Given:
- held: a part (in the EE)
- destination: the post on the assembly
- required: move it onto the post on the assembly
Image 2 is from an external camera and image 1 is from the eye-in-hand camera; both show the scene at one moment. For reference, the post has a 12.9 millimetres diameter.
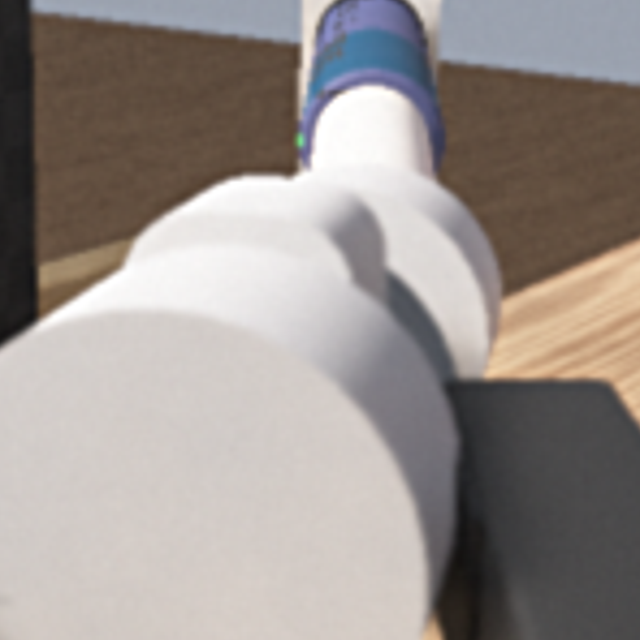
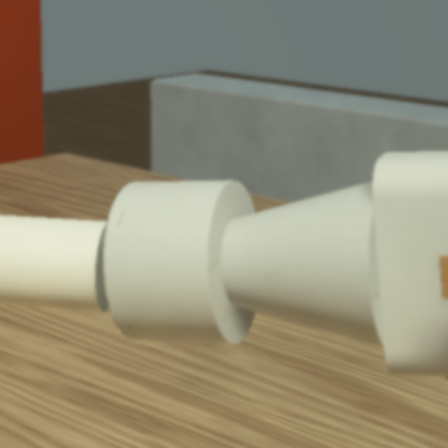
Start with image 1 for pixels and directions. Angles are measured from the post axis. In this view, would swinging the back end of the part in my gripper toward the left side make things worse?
Yes
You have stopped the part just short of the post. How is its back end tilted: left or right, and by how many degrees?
Left, 8°
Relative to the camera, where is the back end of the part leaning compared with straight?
Toward the camera
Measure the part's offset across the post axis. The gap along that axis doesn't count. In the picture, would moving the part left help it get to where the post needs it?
No
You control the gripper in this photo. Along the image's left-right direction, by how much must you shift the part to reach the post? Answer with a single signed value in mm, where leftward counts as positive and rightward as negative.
-1.0 mm
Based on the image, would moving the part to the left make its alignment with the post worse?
Yes
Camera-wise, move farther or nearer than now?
Farther
